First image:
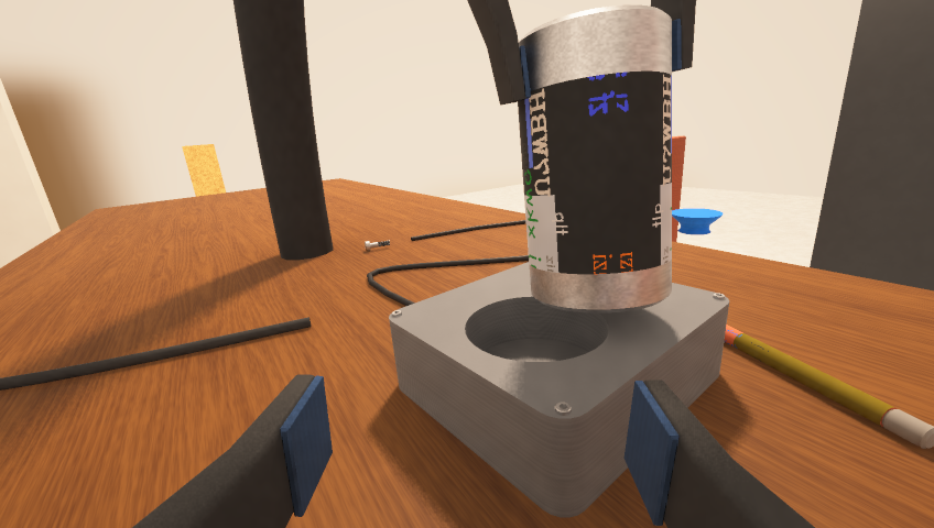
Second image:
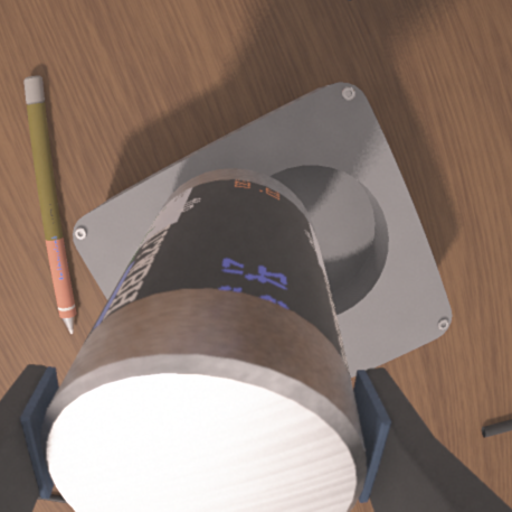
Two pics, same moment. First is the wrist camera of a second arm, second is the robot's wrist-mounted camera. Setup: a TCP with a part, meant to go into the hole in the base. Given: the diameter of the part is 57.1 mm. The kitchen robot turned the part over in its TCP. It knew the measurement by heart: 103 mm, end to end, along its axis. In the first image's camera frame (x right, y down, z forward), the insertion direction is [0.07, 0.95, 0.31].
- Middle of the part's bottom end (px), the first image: (598, 292)
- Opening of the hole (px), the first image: (534, 324)
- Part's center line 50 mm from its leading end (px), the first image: (593, 175)
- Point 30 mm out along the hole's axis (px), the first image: (533, 258)
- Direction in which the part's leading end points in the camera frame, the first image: [0.10, 0.98, 0.20]
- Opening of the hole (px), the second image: (310, 246)
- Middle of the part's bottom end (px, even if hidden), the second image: (234, 246)
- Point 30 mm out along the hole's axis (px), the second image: (319, 274)
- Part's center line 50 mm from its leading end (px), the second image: (223, 325)
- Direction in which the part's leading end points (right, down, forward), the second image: [0.13, -0.40, 0.91]
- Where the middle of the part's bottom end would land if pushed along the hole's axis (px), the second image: (235, 237)
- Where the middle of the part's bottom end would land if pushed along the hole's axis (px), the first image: (597, 317)
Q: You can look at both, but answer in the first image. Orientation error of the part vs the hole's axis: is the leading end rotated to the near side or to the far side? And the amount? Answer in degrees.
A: Near side, 6.2°
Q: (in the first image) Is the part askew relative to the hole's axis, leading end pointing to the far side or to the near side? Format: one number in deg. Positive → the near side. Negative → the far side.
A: +6.2
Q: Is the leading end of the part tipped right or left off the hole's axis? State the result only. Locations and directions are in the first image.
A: Right
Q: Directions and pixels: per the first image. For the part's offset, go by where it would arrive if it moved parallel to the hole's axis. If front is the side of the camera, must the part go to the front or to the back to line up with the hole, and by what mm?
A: To the front, 8.8 mm.
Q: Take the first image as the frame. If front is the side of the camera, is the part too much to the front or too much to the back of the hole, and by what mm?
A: Too much to the back, 8.8 mm.
